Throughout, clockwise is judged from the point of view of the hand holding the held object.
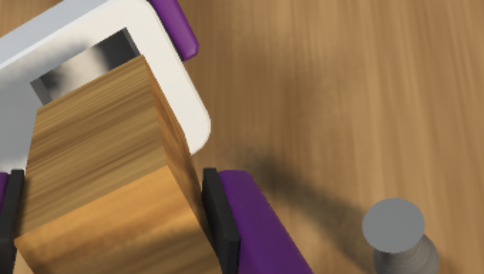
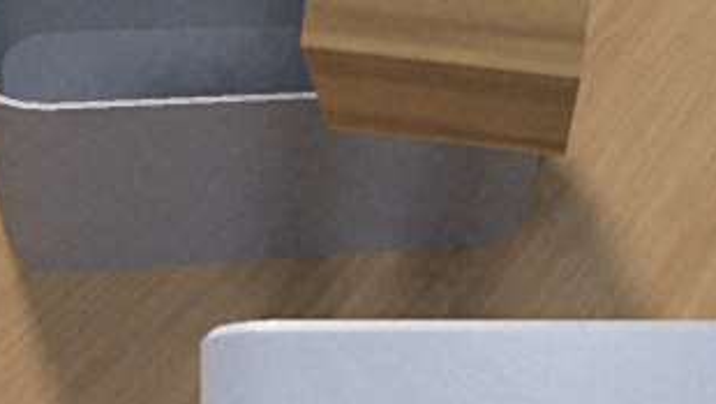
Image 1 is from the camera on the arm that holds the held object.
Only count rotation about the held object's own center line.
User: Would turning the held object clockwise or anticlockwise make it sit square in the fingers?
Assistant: clockwise
